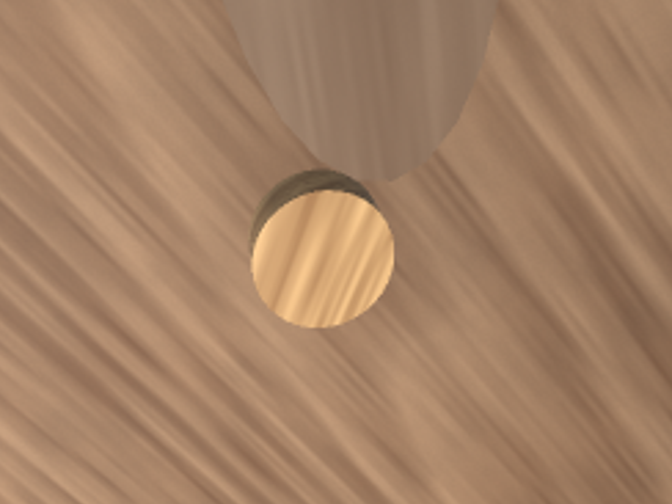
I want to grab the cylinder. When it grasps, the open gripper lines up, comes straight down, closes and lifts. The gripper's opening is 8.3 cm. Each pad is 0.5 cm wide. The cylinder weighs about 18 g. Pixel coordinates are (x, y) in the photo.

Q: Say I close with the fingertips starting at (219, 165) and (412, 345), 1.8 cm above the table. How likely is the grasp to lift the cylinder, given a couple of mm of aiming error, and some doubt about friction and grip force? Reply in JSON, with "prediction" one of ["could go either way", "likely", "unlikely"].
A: {"prediction": "likely"}
